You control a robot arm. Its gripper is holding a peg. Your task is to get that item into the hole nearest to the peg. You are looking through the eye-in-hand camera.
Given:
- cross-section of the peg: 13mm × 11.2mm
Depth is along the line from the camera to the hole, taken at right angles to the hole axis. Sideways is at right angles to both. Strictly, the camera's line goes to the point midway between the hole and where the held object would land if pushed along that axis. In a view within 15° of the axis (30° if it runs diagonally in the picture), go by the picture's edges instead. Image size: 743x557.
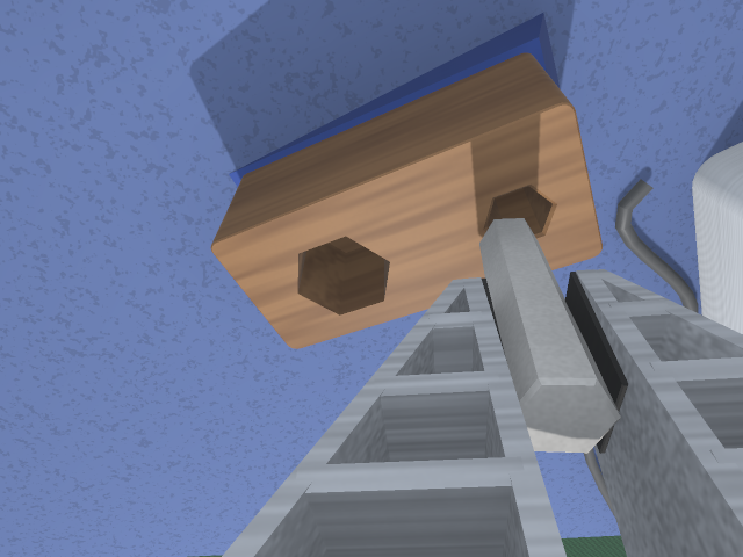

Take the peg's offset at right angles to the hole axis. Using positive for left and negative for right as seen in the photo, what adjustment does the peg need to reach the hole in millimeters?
-4 mm

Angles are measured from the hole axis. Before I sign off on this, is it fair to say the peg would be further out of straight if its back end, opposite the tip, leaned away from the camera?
No

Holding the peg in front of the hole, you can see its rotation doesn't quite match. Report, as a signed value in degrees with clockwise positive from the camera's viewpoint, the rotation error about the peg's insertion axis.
+18 degrees

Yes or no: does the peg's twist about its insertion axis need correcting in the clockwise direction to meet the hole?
No

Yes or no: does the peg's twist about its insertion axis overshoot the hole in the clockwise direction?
Yes

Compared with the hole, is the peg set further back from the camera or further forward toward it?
Further back

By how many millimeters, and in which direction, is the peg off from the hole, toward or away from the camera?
4 mm away from the camera
